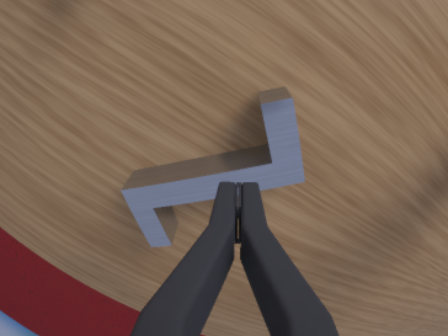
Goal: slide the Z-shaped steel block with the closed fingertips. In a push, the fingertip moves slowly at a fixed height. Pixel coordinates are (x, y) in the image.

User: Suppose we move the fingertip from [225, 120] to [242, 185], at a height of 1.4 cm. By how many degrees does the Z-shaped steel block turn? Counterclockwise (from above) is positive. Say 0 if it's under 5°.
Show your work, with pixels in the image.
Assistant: In the image, it goes mostly down.
The center of mass is at [210, 176].
The push's line passes right of the center of mass.
Pushing down, right of the center of mass, turns it clockwise.
Answer: -24
